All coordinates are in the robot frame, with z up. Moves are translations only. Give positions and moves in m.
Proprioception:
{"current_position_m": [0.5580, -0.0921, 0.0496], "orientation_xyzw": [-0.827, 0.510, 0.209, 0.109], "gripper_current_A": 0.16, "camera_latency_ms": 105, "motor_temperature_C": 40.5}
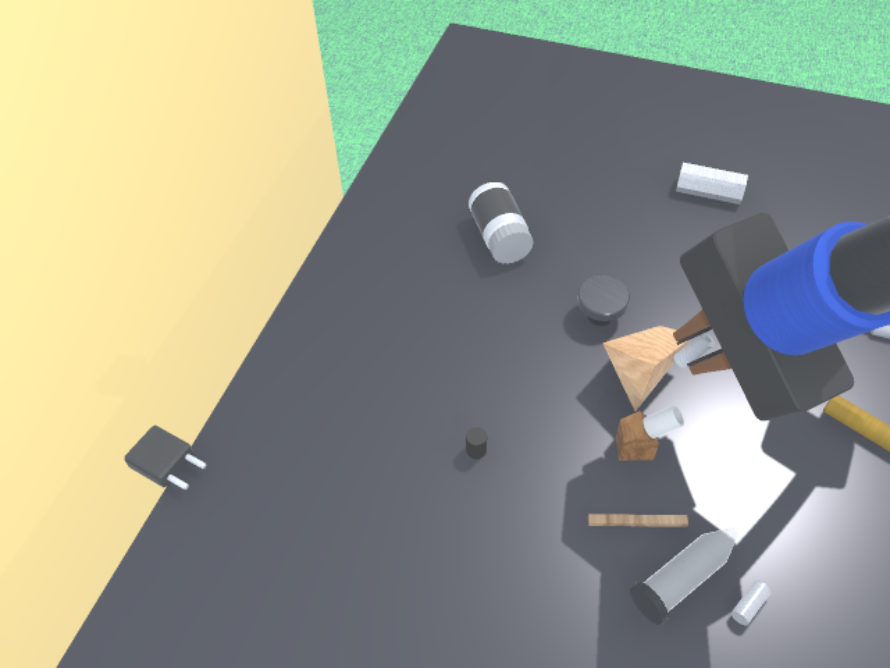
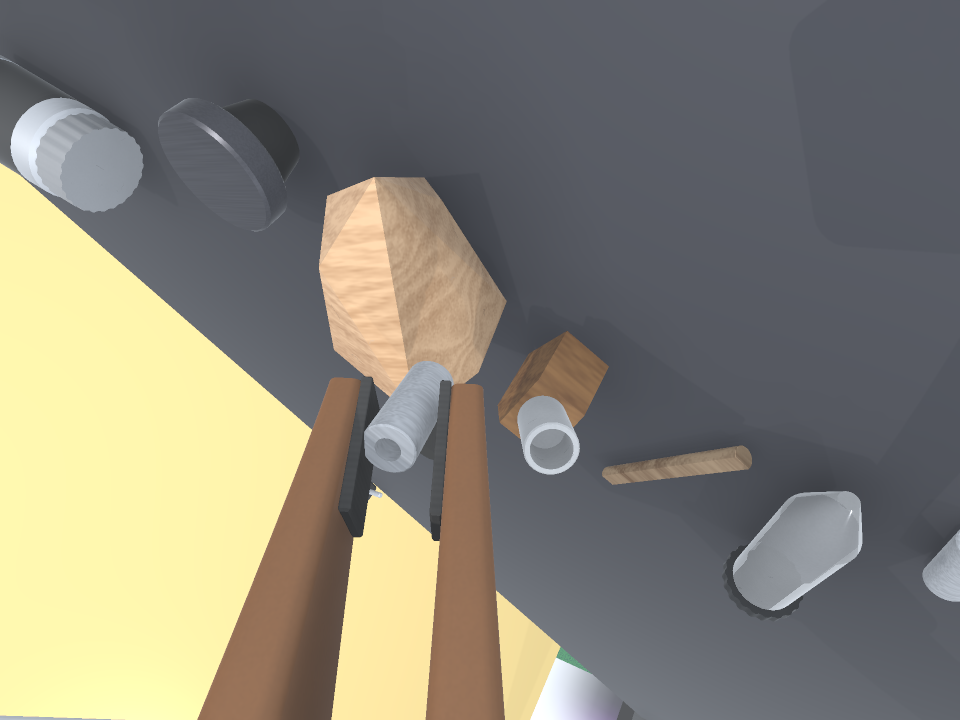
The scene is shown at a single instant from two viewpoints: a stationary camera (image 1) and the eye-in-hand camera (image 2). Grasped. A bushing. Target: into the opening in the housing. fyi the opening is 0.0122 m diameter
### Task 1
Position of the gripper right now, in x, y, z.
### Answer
[0.5580, -0.0921, 0.0496]
